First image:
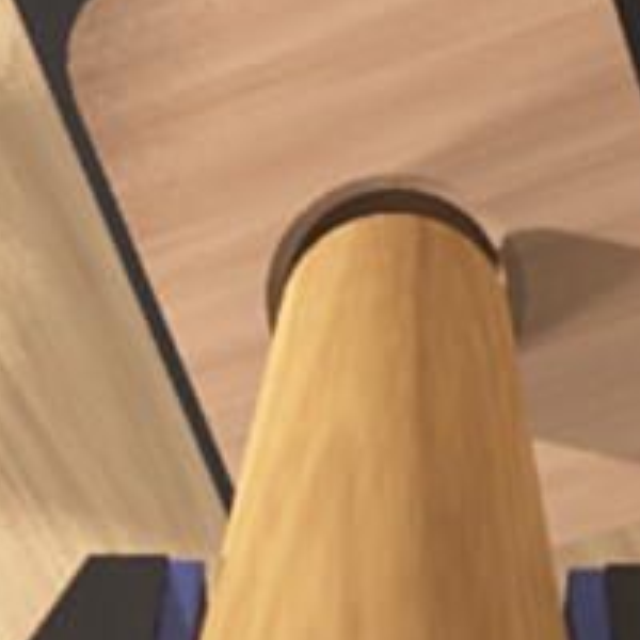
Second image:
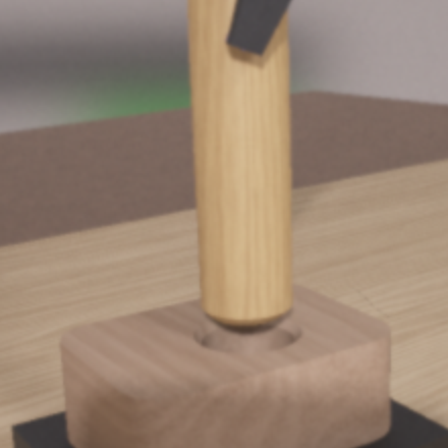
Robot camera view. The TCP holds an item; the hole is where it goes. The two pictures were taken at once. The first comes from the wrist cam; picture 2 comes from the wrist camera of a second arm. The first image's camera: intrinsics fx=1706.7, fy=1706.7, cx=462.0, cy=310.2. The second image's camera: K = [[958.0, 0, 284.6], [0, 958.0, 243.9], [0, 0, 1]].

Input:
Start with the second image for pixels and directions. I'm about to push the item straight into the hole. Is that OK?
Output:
Yes. It's lined up and straight, so guide it straight in.

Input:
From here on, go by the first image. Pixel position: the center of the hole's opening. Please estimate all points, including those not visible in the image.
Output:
(396, 300)

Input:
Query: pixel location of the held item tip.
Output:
(395, 317)

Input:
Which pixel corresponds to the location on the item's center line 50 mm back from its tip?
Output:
(387, 580)

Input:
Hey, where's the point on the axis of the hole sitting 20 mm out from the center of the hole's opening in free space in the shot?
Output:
(394, 377)

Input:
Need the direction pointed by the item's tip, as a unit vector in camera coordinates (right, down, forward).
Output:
[-0.03, -0.30, 0.95]

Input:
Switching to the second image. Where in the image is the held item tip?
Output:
(247, 312)

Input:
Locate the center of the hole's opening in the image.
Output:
(247, 332)

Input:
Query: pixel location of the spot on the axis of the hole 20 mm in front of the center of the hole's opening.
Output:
(245, 242)

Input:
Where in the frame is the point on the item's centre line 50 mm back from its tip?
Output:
(239, 73)

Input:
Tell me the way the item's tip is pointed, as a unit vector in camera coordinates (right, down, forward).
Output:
[0.02, 0.96, 0.28]

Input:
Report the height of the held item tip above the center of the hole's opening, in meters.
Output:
0.0047 m

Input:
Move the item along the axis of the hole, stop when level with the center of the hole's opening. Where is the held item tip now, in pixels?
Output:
(247, 332)

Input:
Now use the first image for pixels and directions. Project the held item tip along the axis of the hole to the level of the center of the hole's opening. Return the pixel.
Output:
(396, 300)
